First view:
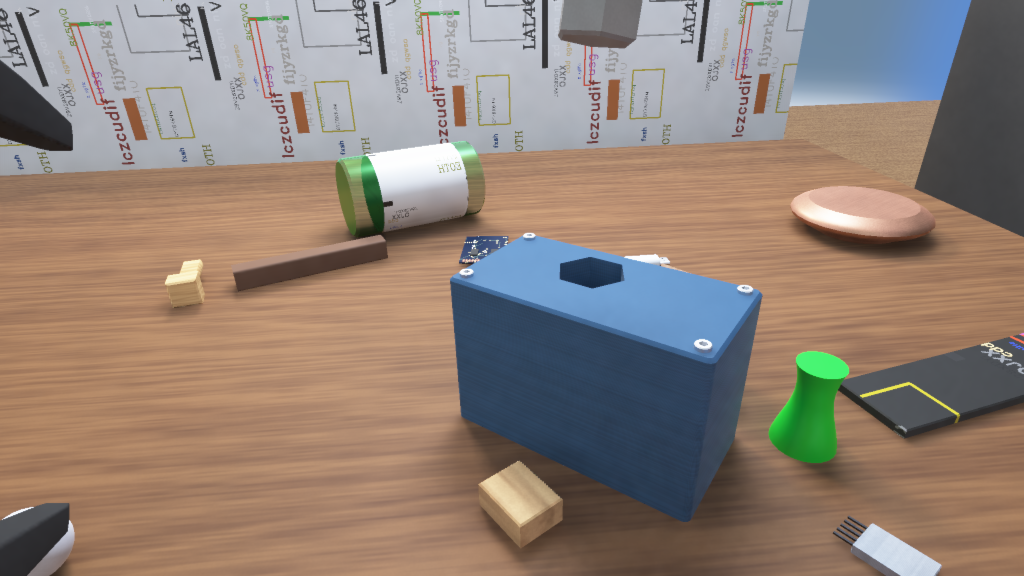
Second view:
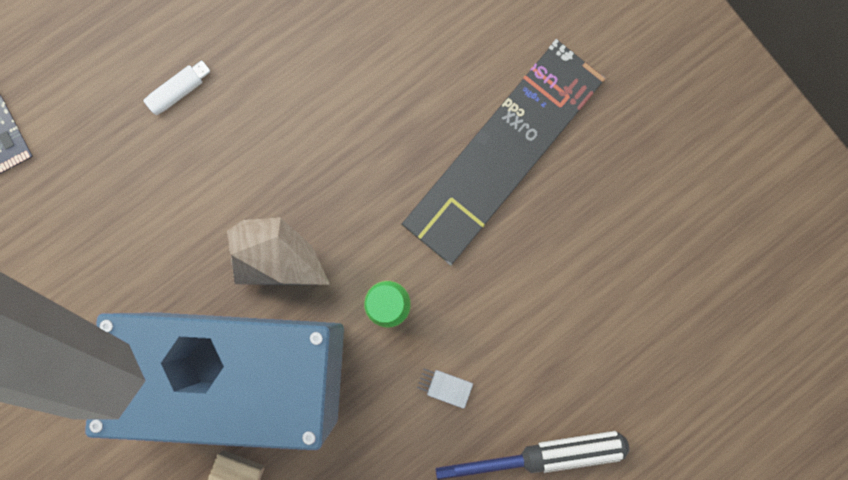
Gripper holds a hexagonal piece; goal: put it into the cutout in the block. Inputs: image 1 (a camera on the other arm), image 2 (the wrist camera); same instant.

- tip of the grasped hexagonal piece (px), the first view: (595, 41)
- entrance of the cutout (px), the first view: (591, 271)
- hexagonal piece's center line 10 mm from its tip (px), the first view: (600, 8)
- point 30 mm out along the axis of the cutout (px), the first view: (594, 197)
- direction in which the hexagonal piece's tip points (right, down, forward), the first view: [-0.12, 0.96, 0.26]
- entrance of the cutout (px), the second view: (192, 364)
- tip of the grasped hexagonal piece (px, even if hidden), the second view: (103, 381)
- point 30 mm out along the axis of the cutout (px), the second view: (168, 371)
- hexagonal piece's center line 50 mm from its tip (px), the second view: (24, 351)
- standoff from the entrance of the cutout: 82 mm
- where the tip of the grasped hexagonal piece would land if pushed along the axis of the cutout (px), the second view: (186, 362)
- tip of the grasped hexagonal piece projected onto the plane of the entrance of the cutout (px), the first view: (586, 269)

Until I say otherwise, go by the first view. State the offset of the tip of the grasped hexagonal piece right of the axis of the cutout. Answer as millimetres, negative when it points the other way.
-2

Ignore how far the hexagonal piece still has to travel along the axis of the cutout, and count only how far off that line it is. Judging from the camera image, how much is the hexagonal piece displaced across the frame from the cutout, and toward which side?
2 mm toward the left

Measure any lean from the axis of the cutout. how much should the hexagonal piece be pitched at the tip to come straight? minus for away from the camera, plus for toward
-13°

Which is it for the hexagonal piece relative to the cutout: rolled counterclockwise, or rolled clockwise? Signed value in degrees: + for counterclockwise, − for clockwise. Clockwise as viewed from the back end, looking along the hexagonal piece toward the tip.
4

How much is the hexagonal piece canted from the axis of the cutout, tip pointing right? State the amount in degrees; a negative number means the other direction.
-7

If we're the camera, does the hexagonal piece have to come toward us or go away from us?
toward us
